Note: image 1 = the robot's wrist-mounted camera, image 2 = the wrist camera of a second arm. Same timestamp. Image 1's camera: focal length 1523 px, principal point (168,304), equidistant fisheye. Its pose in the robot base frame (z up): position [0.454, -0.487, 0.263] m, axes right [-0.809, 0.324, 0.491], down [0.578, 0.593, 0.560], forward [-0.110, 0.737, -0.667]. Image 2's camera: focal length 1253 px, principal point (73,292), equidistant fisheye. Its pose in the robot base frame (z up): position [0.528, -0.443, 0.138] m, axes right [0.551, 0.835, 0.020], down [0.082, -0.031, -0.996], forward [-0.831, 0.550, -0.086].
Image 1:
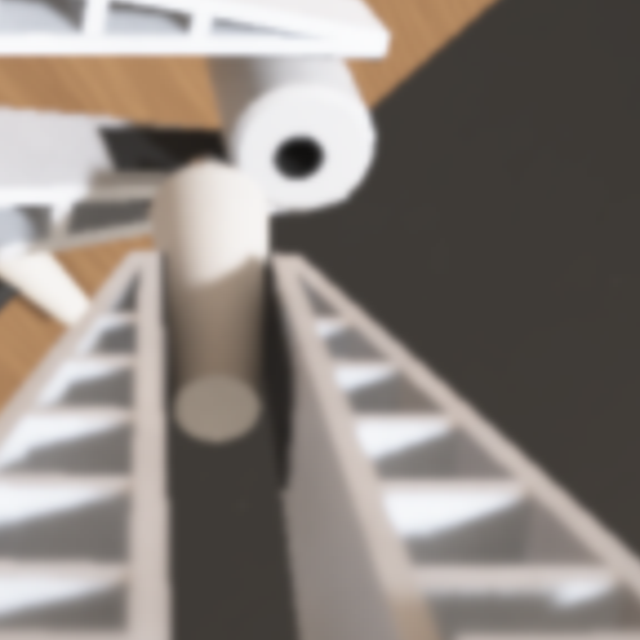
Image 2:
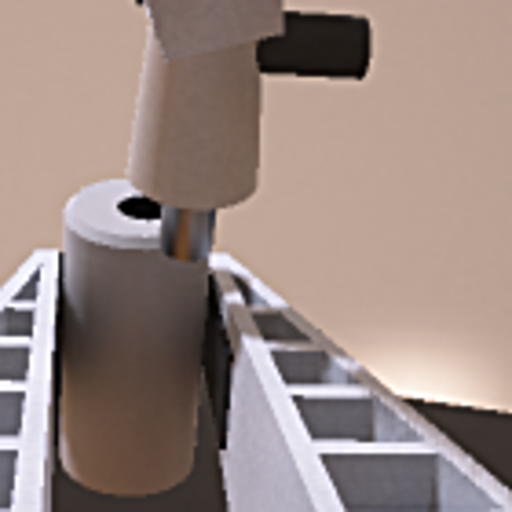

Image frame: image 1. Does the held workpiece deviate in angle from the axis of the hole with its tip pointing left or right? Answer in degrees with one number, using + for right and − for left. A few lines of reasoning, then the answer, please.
Tip at (206,176)
30 mm back along its center line: (213,318)
If it were straight, that would be at (237,317)
The difference has a component of 23.9 px left
At about 9.33 px/mm, that's 23.9 / 9.33 = 2.6 mm
Its back end leans asin(2.6 / 30) = 5° that way, so its tip points right
Final answer: 5
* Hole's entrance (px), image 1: (299,158)
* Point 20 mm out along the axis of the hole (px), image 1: (327,244)
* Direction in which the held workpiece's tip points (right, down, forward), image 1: [0.00, -0.58, 0.82]
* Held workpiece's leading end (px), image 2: (185,247)
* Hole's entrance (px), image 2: (146,207)
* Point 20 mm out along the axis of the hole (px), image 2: (153,45)
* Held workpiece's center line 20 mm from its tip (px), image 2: (201,81)
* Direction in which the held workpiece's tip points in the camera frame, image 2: [-0.03, 0.82, 0.57]
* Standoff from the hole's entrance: 0.6 mm
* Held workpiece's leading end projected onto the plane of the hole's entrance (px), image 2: (185,252)
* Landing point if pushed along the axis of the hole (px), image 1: (206,174)
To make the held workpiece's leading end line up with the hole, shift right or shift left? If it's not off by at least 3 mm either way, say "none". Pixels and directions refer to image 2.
Left
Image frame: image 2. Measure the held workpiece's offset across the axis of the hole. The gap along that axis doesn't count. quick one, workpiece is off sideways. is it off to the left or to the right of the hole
to the right
